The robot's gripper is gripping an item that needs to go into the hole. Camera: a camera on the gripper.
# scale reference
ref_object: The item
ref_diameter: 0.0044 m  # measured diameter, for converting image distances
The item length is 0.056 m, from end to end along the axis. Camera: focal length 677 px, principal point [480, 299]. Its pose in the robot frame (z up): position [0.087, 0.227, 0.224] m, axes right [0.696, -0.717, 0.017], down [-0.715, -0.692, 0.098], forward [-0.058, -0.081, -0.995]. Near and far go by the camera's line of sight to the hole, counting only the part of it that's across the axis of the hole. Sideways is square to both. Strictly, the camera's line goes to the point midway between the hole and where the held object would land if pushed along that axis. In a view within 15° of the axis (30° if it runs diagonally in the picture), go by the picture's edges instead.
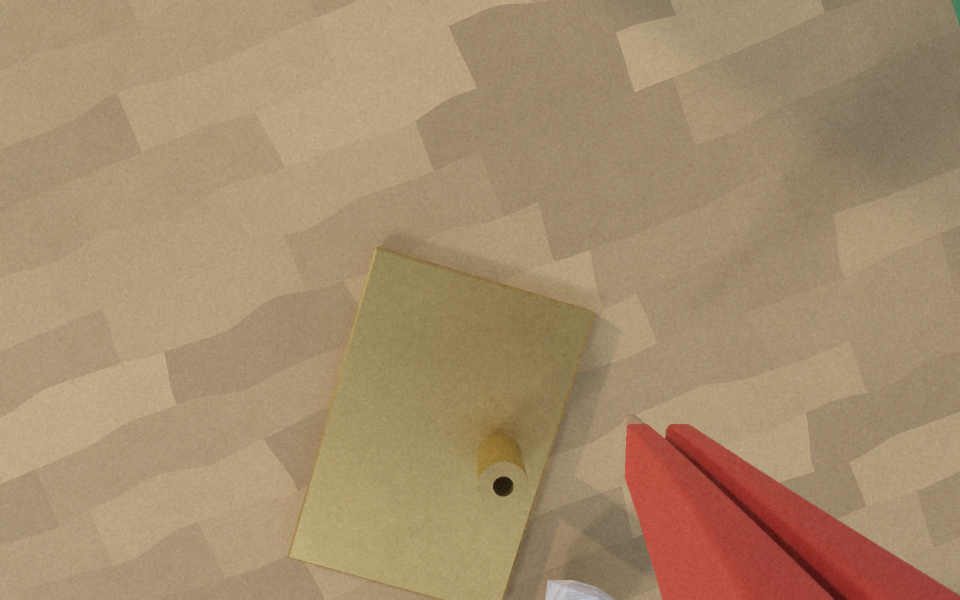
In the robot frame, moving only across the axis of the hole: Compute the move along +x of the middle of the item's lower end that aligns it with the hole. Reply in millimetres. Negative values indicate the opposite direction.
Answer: -40
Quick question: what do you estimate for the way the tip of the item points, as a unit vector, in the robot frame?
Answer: [-0.04, -0.08, -1.00]
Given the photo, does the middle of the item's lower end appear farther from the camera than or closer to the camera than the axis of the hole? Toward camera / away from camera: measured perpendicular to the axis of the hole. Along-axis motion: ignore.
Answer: Closer
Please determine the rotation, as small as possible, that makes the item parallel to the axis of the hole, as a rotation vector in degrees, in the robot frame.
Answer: [4, -2, 0]
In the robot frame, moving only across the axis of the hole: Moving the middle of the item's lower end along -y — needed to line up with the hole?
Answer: No
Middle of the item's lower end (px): [630, 420]
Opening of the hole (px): [503, 486]
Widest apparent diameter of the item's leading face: 15 px
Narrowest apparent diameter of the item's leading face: 15 px
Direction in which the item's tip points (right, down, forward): [0.01, -0.02, 1.00]
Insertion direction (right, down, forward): [-0.02, -0.10, 1.00]
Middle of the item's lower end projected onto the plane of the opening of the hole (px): [628, 418]
